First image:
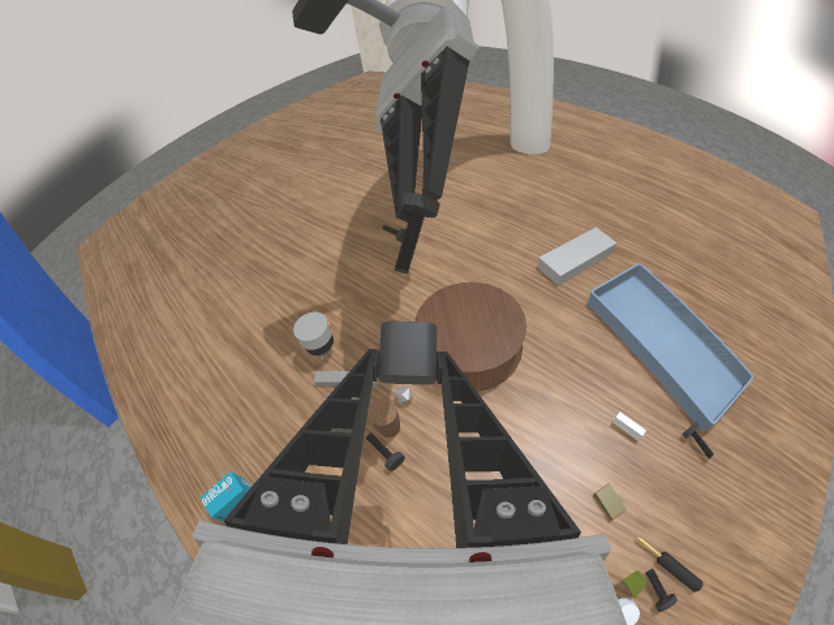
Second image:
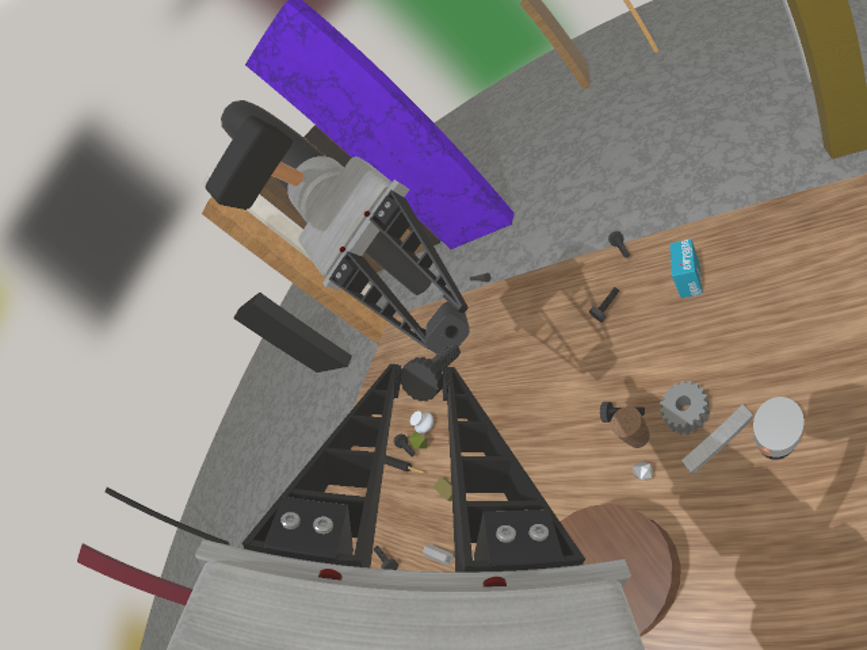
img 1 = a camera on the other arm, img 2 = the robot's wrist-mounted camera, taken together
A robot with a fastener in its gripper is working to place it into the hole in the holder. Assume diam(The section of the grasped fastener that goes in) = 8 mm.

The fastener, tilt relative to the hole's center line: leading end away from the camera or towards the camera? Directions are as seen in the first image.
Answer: Away
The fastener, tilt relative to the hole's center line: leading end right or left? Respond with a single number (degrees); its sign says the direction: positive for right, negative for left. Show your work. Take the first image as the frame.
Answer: Leading end at (401, 271)
30 mm back along its center line: (417, 216)
If it were straight, that would be at (403, 223)
The difference has a component of 13.1 px right
At about 1.9 px/mm, that's 13.1 / 1.9 = 6.9 mm
Its back end leans asin(6.9 / 30) = 13° that way, so its leading end points left
Final answer: -13
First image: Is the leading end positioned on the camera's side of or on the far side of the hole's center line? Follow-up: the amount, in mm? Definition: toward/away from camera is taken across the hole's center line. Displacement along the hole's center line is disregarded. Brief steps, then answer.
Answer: The first image: leading end at (401, 271), hole at (400, 328)
The second image: leading end at (453, 350), hole at (451, 331)
Let g be the gap along the axis, d the offset away from the first image's camera, and s the offset to the right in the first image
s ≈ -1.1 mm
In the first image it looks 28.2 mm out along the axis: 0.94 g - 0.34 d = 28.2
In the second image it looks 9.7 mm out along the axis: 0.38 g + 0.63 d + 0.68 s = 9.7
Solving: g = 29.6 mm, d = -1.2 mm
Final answer: Camera's side, 1.2 mm
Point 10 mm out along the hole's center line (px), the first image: (401, 308)
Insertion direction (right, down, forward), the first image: [-0.03, 0.92, -0.38]
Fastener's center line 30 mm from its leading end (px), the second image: (427, 373)
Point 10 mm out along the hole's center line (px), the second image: (452, 338)
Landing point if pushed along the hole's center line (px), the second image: (451, 329)
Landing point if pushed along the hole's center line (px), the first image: (398, 327)
